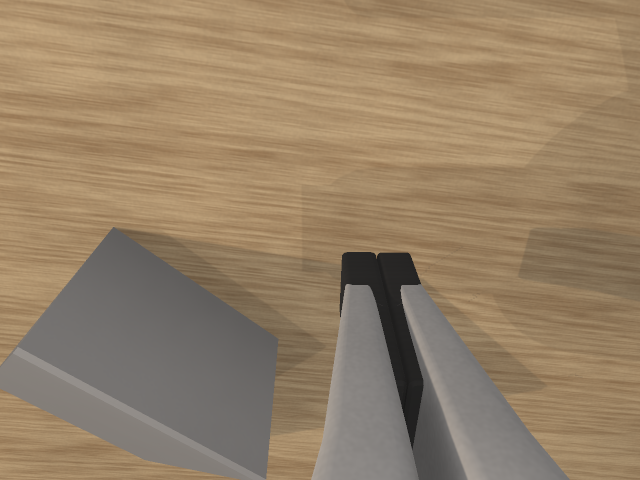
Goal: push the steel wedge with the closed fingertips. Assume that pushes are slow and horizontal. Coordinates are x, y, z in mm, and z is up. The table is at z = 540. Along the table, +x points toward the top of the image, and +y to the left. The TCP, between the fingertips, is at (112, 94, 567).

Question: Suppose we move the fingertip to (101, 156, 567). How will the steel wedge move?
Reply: It slides, and turns counterclockwise by about 25° (seen from above).

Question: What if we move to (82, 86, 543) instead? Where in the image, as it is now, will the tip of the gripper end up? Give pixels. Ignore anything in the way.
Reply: (387, 321)

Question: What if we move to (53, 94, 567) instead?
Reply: (361, 461)

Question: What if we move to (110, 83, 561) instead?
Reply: (418, 272)
